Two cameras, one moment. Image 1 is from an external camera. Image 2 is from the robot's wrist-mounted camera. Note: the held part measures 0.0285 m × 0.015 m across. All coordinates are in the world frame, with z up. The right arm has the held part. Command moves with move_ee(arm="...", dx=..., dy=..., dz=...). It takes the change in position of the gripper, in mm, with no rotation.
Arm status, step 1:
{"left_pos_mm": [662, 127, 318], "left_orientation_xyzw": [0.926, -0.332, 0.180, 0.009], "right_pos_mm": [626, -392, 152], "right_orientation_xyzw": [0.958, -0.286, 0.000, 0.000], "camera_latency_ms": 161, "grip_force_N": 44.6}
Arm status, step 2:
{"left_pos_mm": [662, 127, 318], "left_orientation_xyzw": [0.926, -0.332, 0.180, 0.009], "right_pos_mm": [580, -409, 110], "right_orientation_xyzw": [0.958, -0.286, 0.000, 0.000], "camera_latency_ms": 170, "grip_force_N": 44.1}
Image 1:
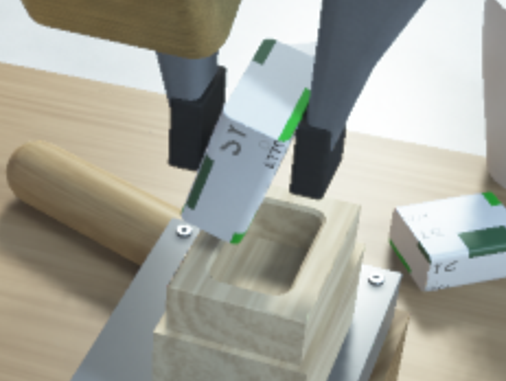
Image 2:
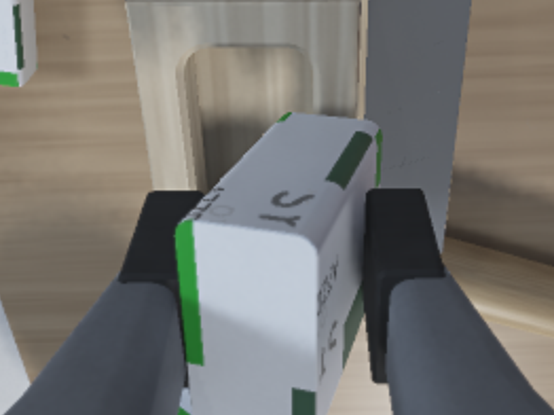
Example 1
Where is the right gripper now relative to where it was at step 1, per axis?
[-46, -17, -42]
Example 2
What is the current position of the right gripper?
[580, -409, 110]
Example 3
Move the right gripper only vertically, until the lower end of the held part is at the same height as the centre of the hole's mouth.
move_ee(arm="right", dx=0, dy=0, dz=-8)
